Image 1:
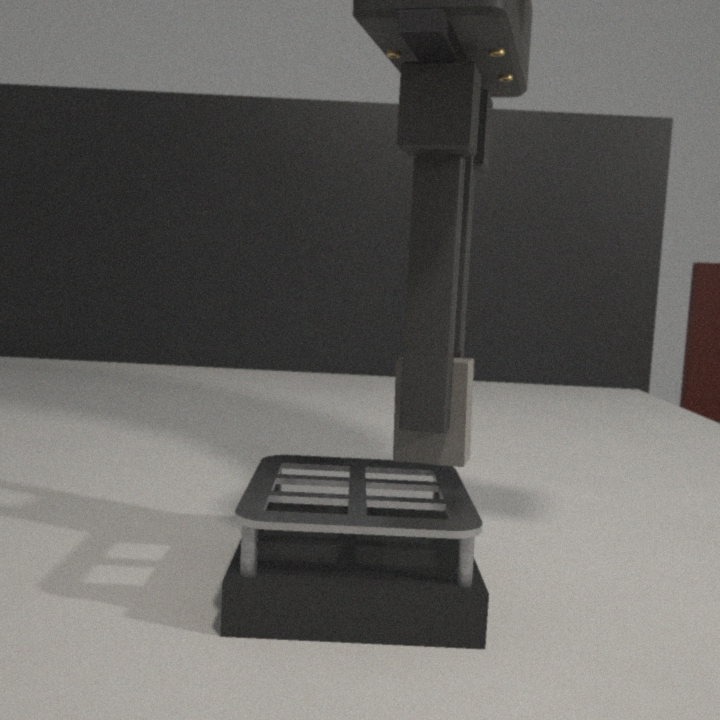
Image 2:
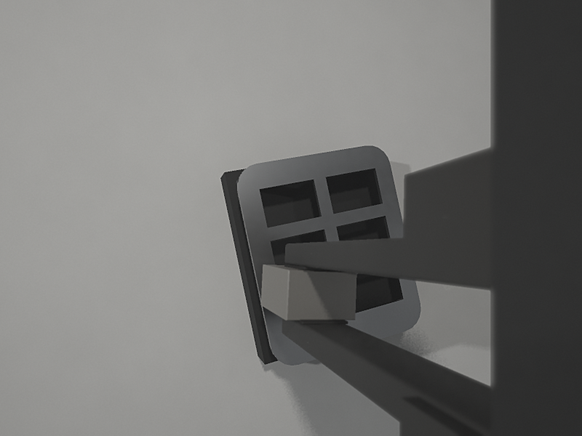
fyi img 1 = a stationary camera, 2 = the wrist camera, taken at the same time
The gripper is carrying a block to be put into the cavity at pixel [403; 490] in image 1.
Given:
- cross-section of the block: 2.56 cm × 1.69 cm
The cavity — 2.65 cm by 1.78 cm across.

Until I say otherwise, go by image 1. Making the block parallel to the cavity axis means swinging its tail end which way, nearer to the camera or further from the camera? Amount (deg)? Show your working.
If it were straight, the block would be seen about 78° from end-on
It's seen about 79° from end-on
Its tail end leans 79 - 78 = 1° further from the camera, so its leading end points nearer to the camera
Answer: nearer, 1 degree

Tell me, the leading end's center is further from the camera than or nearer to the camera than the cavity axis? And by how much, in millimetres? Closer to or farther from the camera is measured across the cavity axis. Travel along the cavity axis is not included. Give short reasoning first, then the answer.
Image 1: leading end at (432, 460), cavity at (403, 490)
Image 2: leading end at (290, 285), cavity at (301, 254)
Let g be the gap along the axis, d the offset away from image 1's camera, and s the offset to the right in image 1
s ≈ 9.5 mm
In image 1 it looks 11.6 mm out along the axis: 0.97 g + 0.25 d = 11.6
In image 2 it looks 13.5 mm across the axis (down is positive): 0.99 d + 0.16 s = 13.5
Solving: g = 8.8 mm, d = 12.1 mm
Answer: further, 12.1 mm

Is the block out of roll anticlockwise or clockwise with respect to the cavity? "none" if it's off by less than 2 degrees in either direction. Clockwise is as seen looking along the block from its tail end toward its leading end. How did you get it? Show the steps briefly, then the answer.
Across its leading end, its midline runs from (397, 457) to (467, 462)
Matched to the cavity, that would run from (396, 459) to (467, 460)
So it's rolled about 15° clockwise
Answer: clockwise
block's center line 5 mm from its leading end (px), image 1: (432, 446)
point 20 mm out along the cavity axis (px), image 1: (406, 434)
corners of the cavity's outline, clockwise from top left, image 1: (365, 482), (438, 485), (443, 499), (366, 495)
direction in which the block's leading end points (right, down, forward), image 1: [-0.03, 1.00, 0.08]
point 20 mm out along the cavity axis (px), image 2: (316, 254)
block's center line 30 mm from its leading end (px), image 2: (315, 293)
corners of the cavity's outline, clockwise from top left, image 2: (270, 241), (324, 229), (332, 266), (278, 279)
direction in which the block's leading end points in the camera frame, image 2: [-0.30, 0.06, 0.95]
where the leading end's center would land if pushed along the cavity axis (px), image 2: (285, 283)
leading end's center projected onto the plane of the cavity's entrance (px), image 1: (430, 483)

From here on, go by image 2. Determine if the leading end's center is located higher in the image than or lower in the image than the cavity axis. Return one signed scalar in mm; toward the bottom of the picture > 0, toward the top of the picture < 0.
14.3

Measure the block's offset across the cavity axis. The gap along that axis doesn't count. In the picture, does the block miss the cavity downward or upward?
It misses downward in the picture.
